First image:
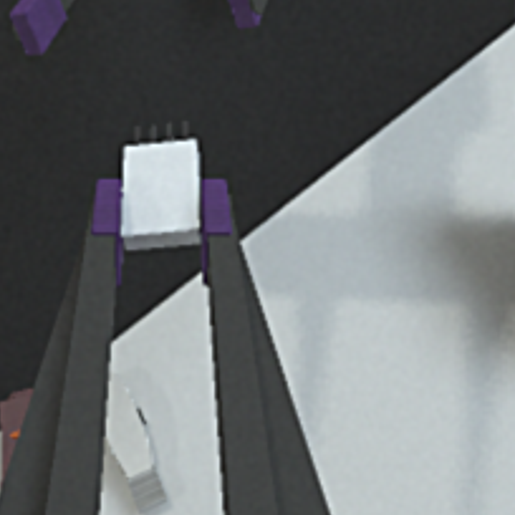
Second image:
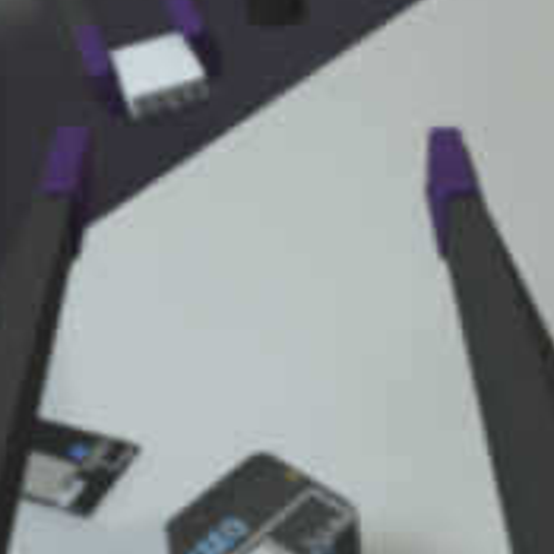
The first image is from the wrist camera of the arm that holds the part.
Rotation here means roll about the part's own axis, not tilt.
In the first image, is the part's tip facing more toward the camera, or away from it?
Away
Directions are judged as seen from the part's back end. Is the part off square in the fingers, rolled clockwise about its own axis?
No
